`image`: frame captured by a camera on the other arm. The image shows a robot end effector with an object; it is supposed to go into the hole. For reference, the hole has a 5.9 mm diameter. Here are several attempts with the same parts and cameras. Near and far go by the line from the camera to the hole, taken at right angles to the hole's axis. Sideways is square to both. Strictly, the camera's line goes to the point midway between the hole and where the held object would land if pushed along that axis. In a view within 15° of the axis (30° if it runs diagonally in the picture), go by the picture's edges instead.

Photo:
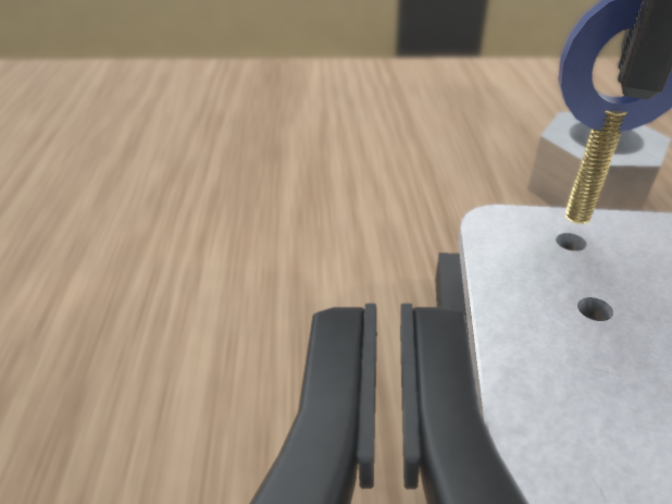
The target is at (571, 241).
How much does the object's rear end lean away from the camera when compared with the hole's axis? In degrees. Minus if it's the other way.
0.0
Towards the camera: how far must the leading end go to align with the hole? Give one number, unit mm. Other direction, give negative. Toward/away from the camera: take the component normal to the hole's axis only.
4.1
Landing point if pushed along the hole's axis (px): (573, 230)

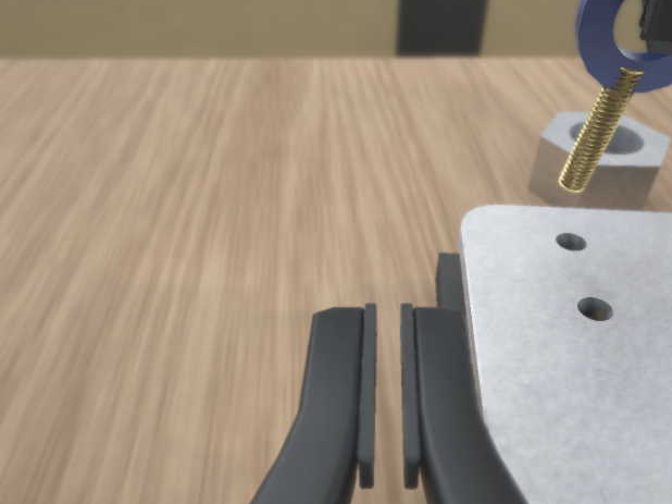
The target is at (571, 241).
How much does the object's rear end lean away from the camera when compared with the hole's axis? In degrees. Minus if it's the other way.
-2.1
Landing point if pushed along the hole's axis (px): (554, 238)

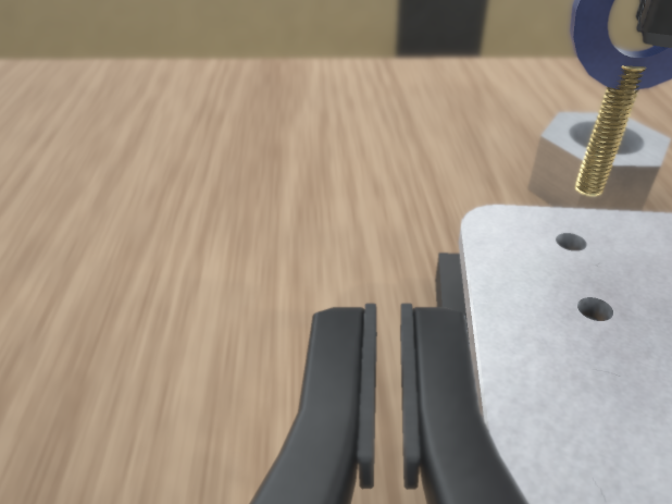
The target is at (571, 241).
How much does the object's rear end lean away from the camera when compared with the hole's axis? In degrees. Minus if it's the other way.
0.0
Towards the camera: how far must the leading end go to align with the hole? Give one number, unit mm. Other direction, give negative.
0.0
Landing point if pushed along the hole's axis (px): (571, 241)

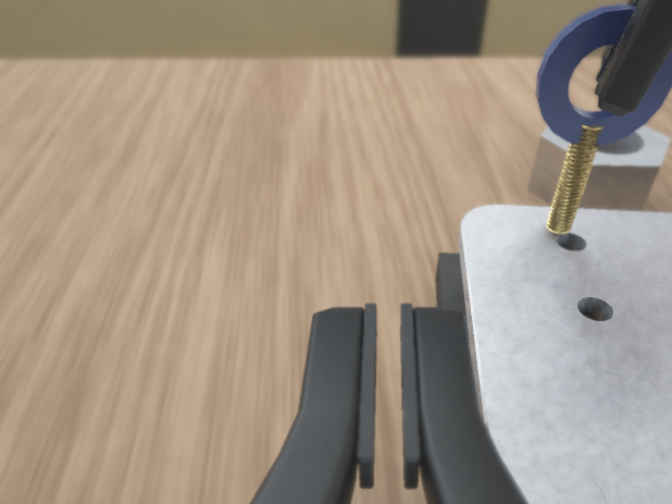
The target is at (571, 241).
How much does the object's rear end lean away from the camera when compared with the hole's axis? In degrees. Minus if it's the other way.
0.0
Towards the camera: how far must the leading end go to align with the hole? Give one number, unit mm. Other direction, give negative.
3.5
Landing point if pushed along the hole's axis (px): (557, 228)

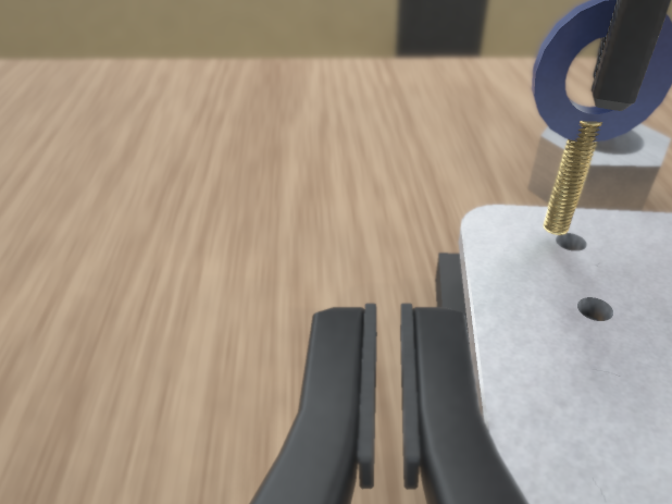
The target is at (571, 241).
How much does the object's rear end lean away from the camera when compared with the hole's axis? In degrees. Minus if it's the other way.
0.0
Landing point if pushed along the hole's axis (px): (552, 238)

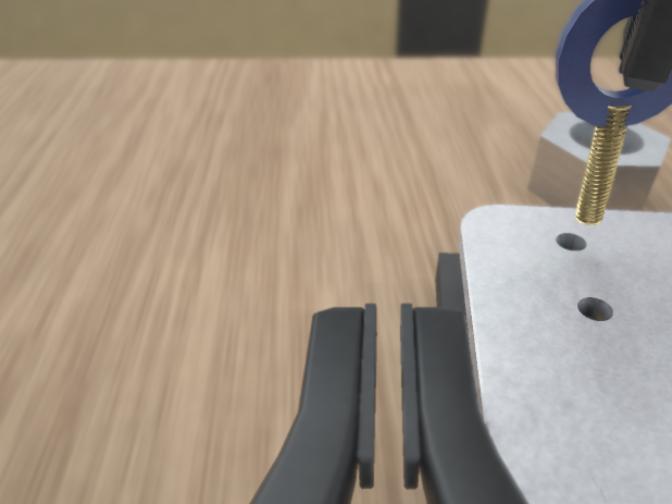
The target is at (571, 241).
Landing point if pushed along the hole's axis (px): (580, 243)

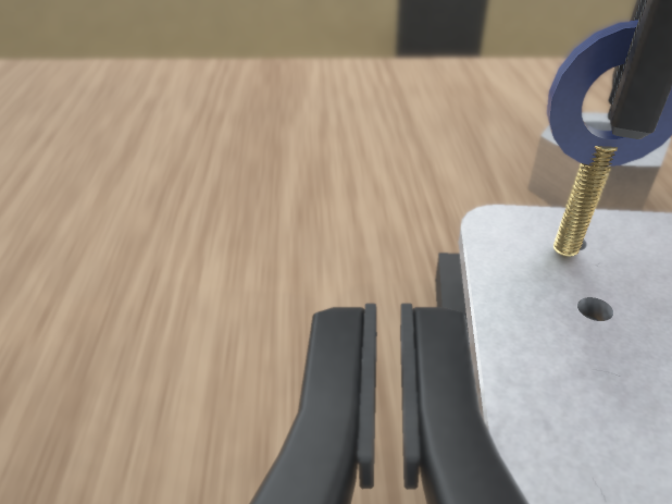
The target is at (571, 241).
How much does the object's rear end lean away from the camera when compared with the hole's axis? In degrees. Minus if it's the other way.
-0.9
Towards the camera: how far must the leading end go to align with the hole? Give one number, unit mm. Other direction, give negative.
-3.0
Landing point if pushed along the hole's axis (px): (565, 249)

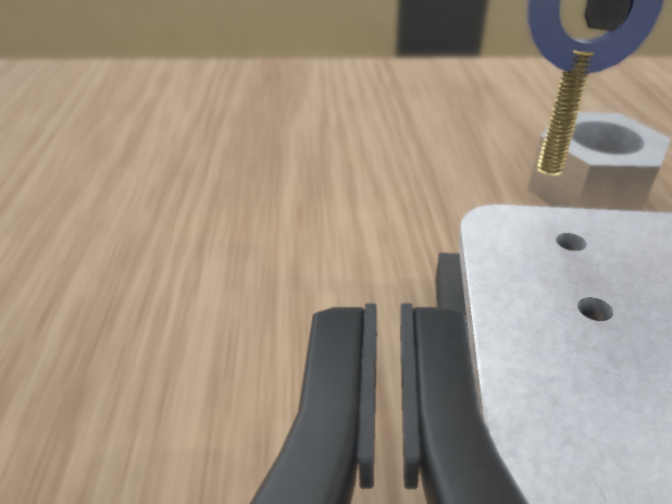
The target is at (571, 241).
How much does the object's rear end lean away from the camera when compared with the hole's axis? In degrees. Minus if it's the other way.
7.0
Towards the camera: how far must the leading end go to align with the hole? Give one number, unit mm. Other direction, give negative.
8.1
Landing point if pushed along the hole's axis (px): (538, 211)
